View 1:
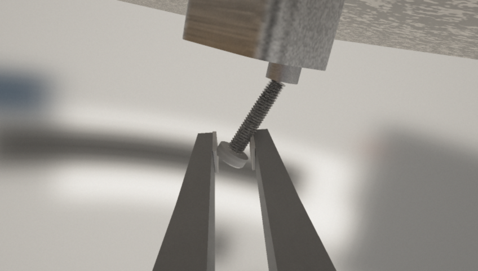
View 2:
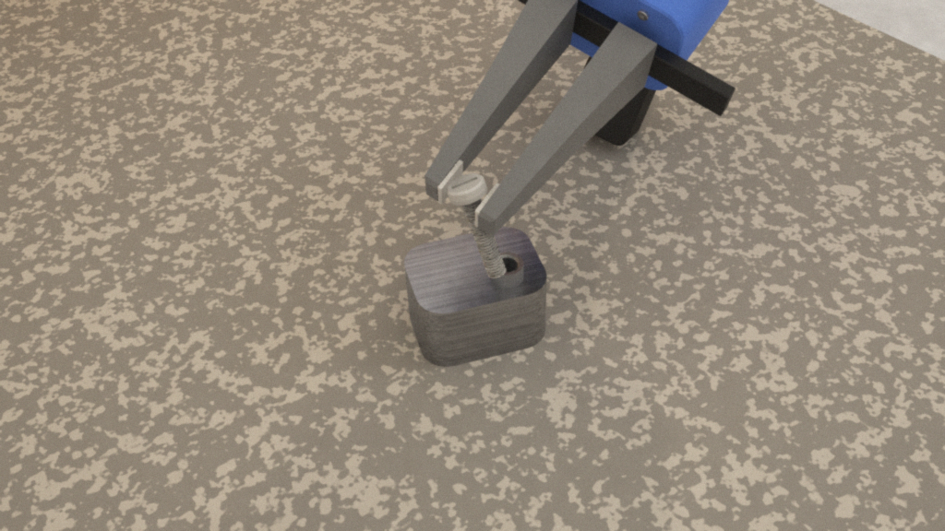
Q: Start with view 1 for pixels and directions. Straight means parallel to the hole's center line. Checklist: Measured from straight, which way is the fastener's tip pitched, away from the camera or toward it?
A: The tip is pitched 4° away from the camera.
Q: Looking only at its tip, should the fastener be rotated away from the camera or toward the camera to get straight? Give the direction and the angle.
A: Toward the camera, 4°
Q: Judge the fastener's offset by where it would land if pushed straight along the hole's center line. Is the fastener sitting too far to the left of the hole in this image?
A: Yes
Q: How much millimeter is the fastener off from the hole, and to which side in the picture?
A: 1.2 mm to the left
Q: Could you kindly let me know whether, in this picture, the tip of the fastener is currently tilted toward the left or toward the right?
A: The tip is tilted toward the right.
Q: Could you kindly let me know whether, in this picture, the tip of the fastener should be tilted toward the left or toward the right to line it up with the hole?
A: The tip should be tilted toward the left.
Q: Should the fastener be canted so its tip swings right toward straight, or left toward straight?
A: Left
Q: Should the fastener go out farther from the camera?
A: No
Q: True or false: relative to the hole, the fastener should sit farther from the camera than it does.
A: False
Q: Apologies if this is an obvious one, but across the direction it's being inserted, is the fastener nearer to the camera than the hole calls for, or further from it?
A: further
